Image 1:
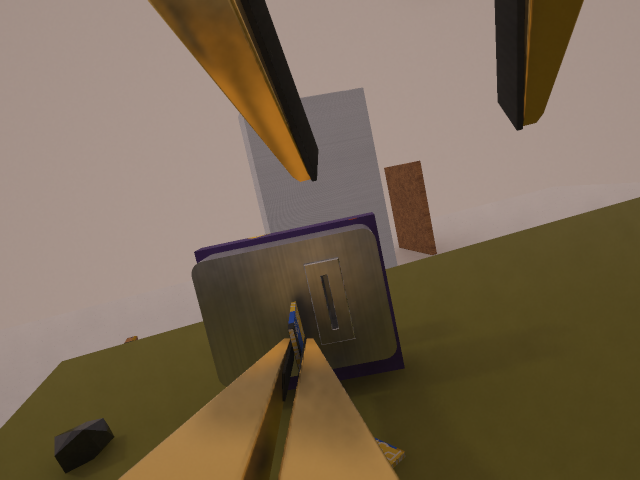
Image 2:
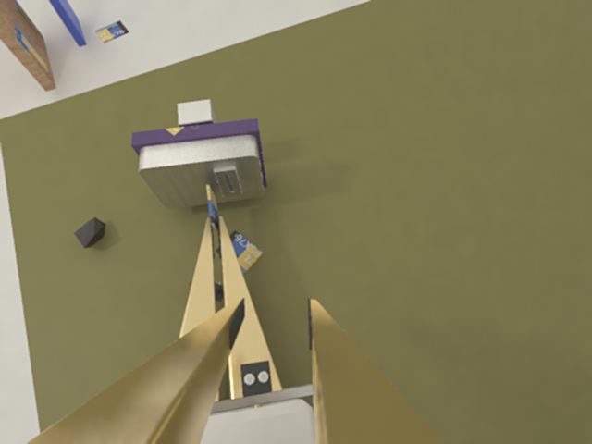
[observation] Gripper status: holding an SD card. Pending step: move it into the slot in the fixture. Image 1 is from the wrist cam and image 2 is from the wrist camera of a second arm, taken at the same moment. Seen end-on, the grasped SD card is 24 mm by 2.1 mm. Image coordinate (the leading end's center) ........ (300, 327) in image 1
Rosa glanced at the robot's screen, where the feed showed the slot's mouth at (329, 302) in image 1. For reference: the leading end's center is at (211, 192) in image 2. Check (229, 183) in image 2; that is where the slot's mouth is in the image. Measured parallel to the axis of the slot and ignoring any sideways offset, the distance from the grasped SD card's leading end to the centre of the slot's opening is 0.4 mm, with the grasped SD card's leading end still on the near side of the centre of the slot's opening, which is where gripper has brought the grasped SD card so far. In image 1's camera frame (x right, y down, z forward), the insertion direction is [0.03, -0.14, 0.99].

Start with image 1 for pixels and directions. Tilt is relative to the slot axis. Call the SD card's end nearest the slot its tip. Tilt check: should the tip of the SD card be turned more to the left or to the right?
right
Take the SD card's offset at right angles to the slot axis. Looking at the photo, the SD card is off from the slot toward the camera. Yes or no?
No
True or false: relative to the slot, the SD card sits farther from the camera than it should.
True
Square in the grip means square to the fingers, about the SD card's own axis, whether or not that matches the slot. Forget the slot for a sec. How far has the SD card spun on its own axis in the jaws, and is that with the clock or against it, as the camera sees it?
13 degrees against the clock
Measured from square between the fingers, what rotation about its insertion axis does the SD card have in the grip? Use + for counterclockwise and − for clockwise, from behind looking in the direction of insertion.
13°
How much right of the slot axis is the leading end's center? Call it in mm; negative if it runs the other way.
-11.6
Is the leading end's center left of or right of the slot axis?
left
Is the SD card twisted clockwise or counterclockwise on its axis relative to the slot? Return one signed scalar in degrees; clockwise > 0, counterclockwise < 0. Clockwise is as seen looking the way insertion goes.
-1
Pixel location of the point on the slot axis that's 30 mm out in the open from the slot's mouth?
(329, 327)
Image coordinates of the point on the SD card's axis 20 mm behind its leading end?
(299, 345)
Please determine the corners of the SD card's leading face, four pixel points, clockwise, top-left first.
(291, 302), (295, 301), (308, 351), (304, 352)
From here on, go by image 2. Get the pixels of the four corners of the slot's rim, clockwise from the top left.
(224, 175), (228, 175), (233, 191), (230, 192)
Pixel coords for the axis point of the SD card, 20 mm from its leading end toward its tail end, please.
(214, 215)
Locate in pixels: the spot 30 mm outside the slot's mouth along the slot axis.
(231, 219)
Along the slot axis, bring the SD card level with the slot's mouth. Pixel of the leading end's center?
(211, 191)
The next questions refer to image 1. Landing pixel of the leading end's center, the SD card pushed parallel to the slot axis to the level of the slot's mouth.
(300, 326)
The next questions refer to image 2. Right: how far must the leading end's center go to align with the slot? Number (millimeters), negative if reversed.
13.6
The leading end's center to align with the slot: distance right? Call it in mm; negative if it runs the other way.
13.6
